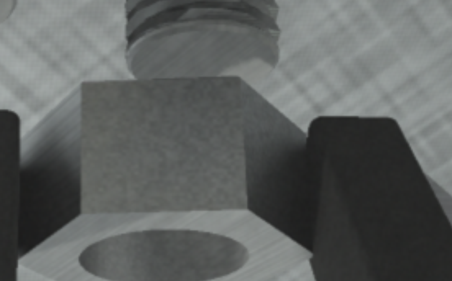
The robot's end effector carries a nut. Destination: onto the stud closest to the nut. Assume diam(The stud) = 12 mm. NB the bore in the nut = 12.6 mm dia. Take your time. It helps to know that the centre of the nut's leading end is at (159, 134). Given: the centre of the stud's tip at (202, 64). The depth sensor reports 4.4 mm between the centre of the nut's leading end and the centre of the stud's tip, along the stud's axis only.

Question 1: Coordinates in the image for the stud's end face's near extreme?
(202, 28)

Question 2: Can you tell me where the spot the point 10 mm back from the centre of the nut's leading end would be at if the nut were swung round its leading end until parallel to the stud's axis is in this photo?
(162, 257)

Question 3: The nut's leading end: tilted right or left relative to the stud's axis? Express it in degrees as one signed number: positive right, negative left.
0

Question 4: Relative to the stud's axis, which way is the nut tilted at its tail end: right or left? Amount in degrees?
0°

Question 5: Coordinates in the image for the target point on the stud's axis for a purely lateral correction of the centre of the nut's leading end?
(204, 117)

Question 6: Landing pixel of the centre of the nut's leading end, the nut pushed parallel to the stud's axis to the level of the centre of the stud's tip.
(158, 83)

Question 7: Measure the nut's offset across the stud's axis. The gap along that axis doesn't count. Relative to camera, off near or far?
Far

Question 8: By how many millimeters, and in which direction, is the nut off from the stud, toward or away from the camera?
2.9 mm away from the camera

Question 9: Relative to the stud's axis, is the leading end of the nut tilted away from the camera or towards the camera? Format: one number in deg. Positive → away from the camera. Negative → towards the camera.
1

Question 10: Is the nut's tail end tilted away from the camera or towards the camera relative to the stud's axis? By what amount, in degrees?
towards, 1°

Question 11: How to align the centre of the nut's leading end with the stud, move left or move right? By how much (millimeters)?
right, 3.4 mm

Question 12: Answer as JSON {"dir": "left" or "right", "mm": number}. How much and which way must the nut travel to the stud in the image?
{"dir": "right", "mm": 3.4}
